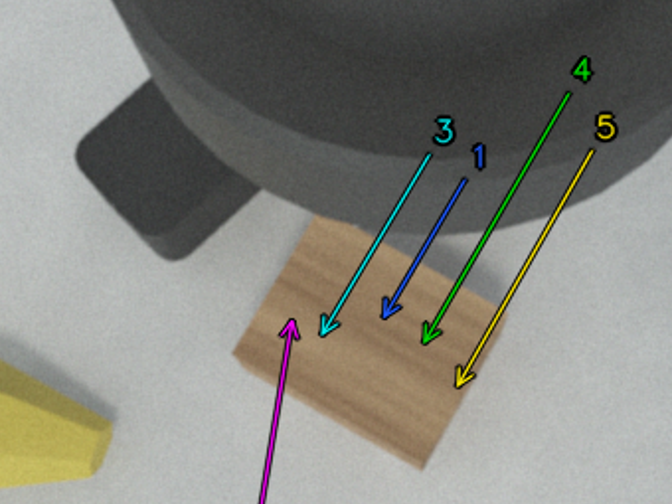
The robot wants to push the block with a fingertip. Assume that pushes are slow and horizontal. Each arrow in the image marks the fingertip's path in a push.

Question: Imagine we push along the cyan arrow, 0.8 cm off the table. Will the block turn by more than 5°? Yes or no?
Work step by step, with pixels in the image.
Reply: The push goes from (429, 154) to (322, 333).
In the image, it goes mostly down.
The center of mass is at (372, 342).
The push's line passes left of the center of mass.
Pushing down, left of the center of mass, turns it counterclockwise.
Answer: Yes
